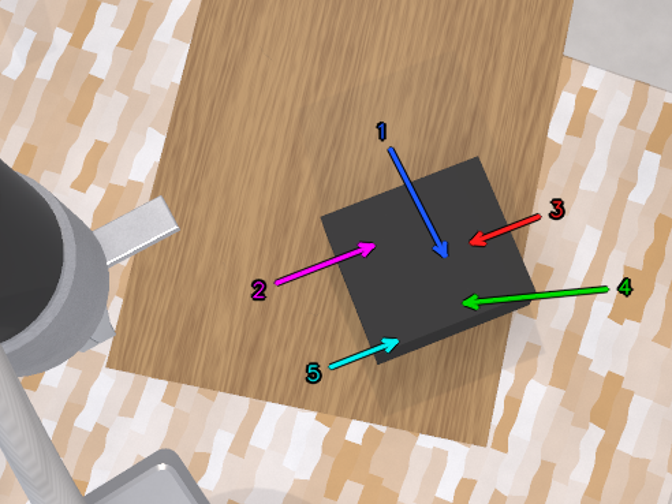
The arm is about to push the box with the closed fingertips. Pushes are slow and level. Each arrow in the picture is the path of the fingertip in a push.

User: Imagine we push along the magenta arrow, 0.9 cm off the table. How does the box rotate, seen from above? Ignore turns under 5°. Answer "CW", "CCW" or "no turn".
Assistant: CW
